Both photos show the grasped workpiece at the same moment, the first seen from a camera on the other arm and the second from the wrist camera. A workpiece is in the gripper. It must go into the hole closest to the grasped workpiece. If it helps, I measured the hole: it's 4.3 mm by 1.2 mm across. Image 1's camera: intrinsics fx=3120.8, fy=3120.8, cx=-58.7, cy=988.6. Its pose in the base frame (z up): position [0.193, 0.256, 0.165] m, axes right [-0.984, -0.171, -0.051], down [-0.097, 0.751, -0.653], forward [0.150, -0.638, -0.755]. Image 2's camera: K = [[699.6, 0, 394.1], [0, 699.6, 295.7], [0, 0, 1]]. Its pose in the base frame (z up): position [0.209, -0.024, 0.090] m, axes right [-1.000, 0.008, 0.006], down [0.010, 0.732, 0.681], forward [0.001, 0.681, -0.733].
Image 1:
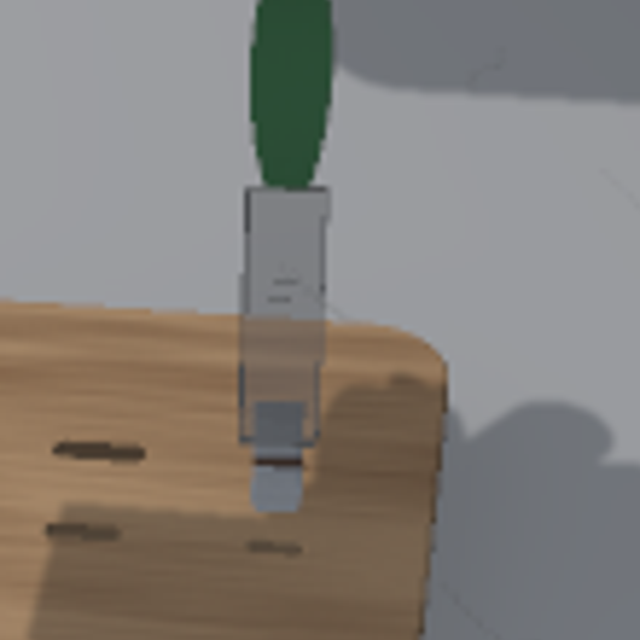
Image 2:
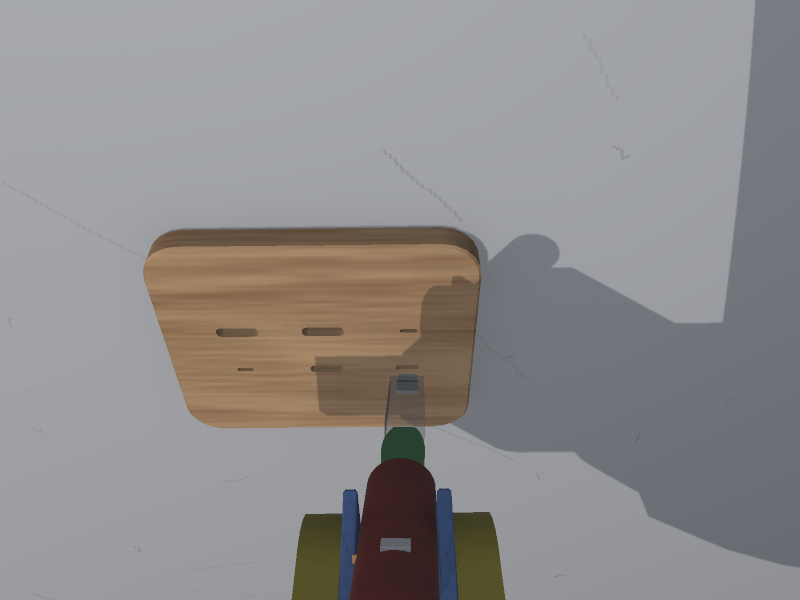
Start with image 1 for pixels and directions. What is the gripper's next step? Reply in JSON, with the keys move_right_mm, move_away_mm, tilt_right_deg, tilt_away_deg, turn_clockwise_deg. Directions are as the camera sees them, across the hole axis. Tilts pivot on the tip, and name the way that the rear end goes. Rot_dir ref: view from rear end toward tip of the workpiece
{"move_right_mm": 0.1, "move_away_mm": -1.0, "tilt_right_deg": 0, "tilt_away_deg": -30, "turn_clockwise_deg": 0}
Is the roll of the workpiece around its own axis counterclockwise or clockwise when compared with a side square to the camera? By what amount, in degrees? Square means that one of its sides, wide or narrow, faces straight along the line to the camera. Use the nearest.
Unclear from this view: somewhere between 32° clockwise and 9° counterclockwise. I'd look again from closer, or from another side.
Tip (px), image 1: [275, 510]
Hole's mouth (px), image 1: [275, 546]
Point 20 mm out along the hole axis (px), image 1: [283, 334]
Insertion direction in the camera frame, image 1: [0.05, 0.65, 0.76]
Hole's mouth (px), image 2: [408, 367]
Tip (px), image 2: [407, 375]
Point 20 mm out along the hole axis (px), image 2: [410, 460]
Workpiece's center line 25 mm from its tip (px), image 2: [404, 434]
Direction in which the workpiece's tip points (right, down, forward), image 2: [0.04, -0.23, 0.97]
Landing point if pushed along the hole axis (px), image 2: [407, 364]
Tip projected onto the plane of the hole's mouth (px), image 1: [274, 537]
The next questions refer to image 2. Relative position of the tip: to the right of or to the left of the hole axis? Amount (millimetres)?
0.1 mm left
